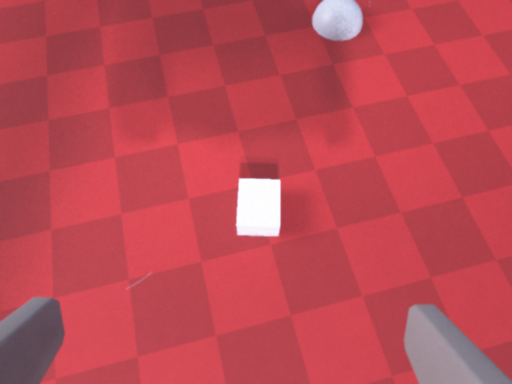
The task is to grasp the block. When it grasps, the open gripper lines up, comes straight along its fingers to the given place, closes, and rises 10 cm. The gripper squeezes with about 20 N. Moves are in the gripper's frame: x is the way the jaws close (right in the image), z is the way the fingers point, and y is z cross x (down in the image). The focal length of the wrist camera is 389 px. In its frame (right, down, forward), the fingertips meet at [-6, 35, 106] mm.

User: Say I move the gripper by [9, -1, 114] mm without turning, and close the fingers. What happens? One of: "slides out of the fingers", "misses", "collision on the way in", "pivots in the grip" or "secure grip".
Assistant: misses
